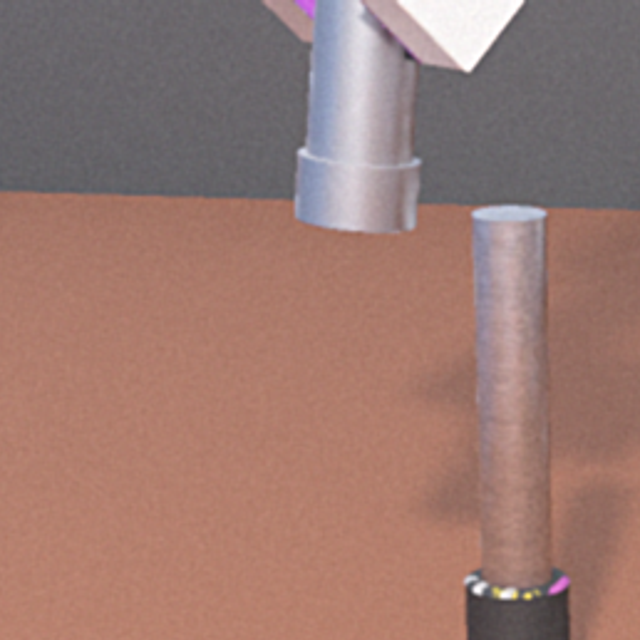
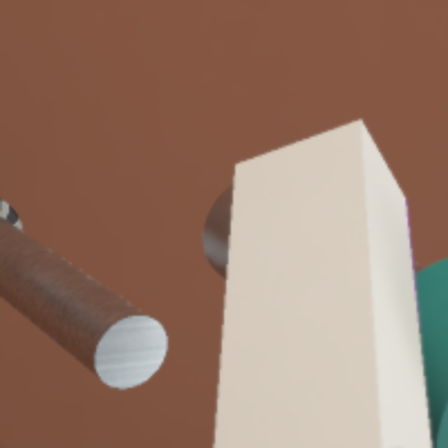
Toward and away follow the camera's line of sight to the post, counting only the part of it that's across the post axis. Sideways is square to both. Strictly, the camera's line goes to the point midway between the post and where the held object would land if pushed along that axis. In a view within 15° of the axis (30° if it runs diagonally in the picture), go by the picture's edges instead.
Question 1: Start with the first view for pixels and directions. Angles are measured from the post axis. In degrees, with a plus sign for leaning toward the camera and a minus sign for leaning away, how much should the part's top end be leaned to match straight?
+2°
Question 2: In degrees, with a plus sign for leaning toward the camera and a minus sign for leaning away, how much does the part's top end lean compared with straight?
-2°
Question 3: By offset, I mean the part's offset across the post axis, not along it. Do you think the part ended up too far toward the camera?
Yes
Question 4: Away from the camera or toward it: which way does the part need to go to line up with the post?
away
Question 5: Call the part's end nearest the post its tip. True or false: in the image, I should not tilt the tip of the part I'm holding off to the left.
True
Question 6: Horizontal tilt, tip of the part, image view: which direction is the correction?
Right
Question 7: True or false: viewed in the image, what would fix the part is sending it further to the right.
True
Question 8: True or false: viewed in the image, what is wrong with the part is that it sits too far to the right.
False
